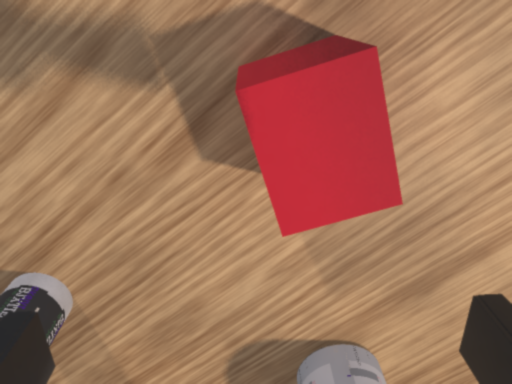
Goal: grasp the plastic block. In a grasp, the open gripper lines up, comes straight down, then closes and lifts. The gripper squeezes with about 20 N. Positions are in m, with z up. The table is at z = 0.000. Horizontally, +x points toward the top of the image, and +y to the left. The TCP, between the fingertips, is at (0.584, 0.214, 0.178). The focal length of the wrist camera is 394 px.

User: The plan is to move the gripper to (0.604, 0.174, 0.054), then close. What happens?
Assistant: It's held firmly, and lifts cleanly.

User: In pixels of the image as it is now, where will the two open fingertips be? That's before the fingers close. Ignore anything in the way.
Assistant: (227, 126) and (428, 120)

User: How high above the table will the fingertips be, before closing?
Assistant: 0.054 m

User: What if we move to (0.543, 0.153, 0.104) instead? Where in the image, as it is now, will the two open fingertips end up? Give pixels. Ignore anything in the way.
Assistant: (271, 282) and (493, 274)
